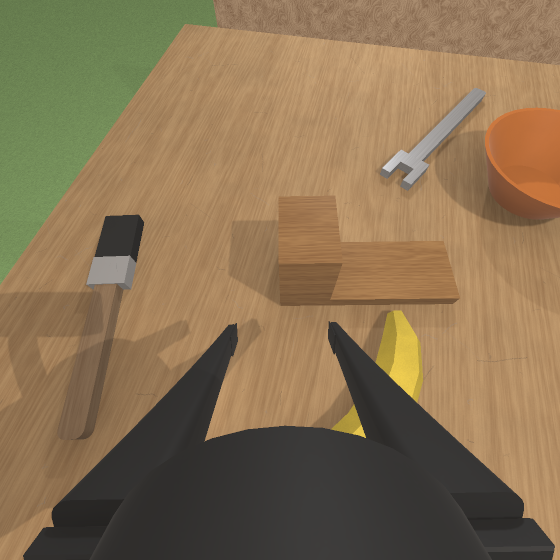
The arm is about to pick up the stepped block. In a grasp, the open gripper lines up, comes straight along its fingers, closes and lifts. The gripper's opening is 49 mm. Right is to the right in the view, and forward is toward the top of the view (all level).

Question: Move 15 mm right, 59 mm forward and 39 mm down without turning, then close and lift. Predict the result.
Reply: It's held firmly, and lifts cleanly.

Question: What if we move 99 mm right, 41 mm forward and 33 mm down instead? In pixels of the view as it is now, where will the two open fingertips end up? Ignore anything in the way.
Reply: (390, 288) and (461, 286)

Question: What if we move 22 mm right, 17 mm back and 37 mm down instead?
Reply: (279, 376) and (358, 374)
